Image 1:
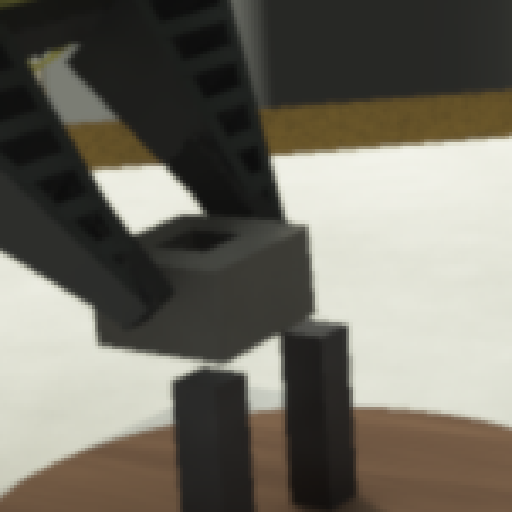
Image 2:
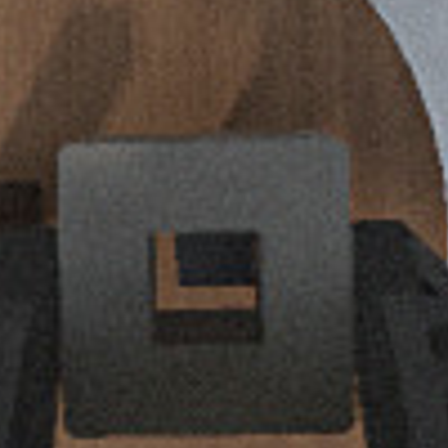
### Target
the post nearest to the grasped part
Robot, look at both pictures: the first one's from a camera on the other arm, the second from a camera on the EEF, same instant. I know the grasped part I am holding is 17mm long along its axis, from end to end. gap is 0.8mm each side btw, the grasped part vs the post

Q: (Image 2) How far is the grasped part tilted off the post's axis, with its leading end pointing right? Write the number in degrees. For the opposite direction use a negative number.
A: -3
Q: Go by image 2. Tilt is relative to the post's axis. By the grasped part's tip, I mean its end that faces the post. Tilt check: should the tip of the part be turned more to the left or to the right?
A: right
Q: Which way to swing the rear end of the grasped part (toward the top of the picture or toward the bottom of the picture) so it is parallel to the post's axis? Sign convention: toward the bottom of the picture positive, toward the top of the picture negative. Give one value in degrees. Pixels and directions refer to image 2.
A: 0
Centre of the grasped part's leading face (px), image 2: (204, 259)
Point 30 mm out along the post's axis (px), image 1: (197, 217)
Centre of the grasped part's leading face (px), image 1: (208, 329)
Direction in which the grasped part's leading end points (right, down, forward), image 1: [0.09, 0.96, 0.26]
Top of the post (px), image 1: (208, 376)
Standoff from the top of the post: 9 mm
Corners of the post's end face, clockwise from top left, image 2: (174, 208), (253, 206), (255, 286), (176, 287)
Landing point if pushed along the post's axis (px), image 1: (211, 375)
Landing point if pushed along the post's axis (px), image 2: (208, 246)
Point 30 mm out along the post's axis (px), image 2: (200, 297)
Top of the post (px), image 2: (214, 247)
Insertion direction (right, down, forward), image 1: [0.05, 0.98, 0.21]
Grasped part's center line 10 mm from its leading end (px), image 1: (202, 277)
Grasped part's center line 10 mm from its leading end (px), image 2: (205, 275)
